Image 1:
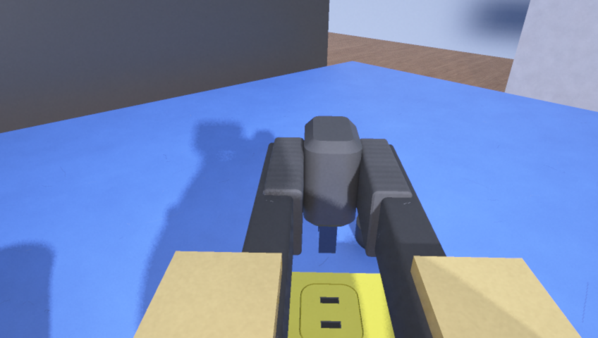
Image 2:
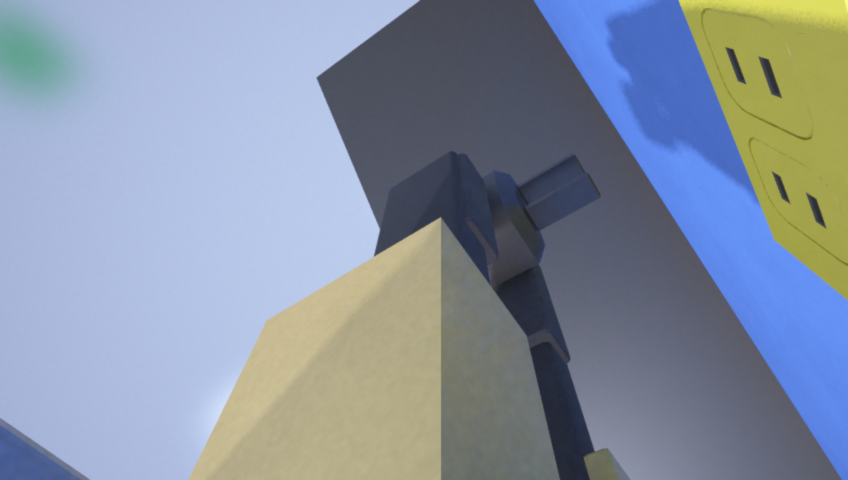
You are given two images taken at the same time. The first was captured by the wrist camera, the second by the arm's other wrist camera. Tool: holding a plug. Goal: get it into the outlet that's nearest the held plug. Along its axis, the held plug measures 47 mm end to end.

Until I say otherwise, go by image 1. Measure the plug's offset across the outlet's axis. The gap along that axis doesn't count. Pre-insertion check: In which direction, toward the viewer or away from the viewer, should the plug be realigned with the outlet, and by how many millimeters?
Toward the viewer, 2 mm

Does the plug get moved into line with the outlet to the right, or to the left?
right

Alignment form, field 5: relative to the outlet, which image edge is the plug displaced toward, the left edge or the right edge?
Left edge

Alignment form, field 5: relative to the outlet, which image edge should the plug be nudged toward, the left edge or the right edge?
Right edge
